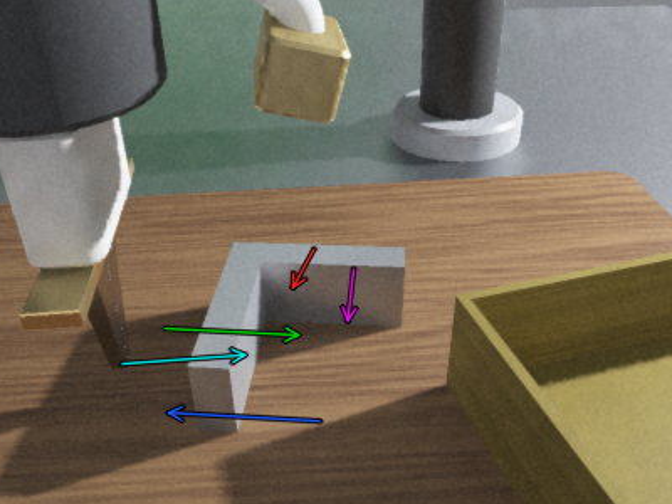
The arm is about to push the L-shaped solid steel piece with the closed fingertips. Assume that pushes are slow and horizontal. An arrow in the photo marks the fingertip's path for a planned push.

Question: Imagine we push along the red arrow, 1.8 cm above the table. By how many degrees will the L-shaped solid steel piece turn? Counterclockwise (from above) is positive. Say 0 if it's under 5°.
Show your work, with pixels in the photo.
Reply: The push goes from [314, 248] to [292, 287].
In the photo, it goes mostly down.
The center of mass is at [279, 309].
The push's line passes through the center of mass.
Pushing down, through the center of mass, slides it with almost no turn.
Answer: 0
